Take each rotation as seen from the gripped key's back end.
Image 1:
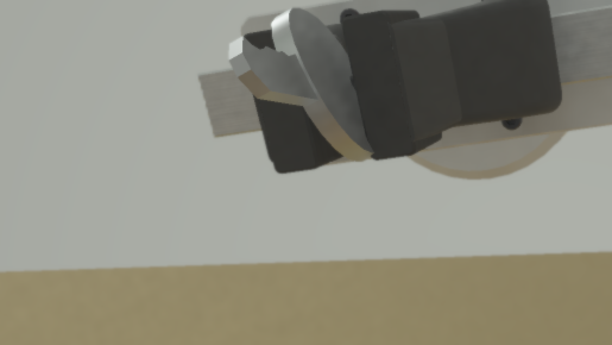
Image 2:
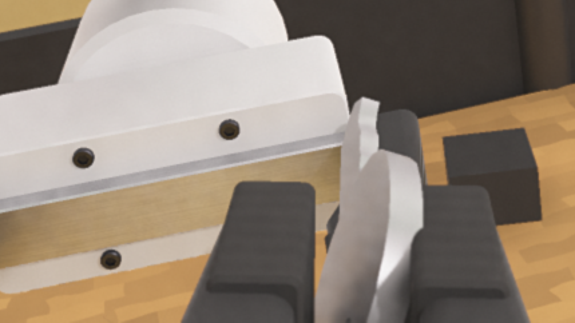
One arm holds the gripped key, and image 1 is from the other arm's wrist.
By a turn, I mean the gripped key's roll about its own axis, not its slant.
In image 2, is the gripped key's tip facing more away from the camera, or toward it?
away
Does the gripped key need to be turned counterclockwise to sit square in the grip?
yes
